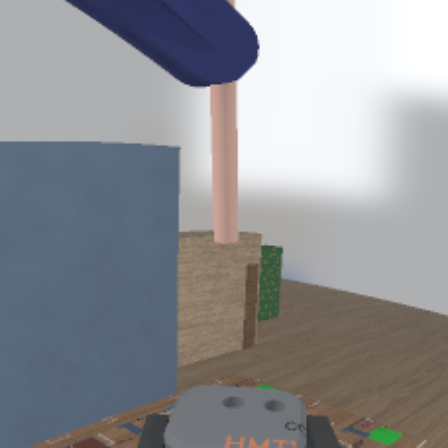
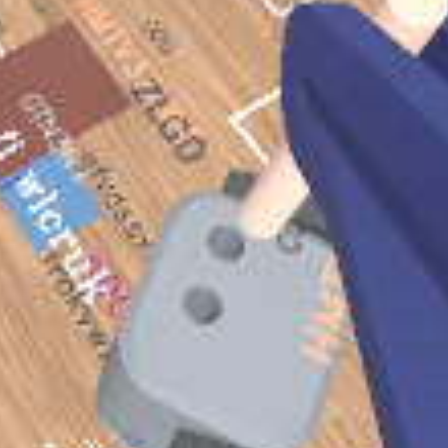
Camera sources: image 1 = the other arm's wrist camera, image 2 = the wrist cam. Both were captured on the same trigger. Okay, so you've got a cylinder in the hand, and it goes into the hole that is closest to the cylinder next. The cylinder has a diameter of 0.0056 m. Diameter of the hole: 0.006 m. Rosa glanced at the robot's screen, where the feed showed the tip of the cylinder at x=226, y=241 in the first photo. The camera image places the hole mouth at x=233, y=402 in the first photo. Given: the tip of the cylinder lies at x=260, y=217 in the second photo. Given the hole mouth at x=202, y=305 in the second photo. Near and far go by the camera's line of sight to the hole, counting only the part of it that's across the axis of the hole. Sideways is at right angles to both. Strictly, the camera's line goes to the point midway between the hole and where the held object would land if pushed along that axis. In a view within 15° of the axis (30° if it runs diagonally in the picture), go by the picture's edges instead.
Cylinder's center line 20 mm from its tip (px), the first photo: x=224, y=156
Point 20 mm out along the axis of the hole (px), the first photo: x=234, y=333
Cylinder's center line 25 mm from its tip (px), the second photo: x=315, y=140
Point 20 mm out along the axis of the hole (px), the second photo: x=226, y=263
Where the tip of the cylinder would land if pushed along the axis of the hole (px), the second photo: x=201, y=319
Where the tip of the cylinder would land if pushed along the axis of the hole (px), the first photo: x=225, y=402
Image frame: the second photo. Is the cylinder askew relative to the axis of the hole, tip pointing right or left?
Left
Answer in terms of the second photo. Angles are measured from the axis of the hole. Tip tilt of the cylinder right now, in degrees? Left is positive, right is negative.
+2°
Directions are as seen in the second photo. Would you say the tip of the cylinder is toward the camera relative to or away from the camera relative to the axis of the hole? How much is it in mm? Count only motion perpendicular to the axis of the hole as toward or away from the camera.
Toward, 1.9 mm
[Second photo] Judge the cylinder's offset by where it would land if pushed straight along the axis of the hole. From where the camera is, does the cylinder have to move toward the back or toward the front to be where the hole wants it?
back
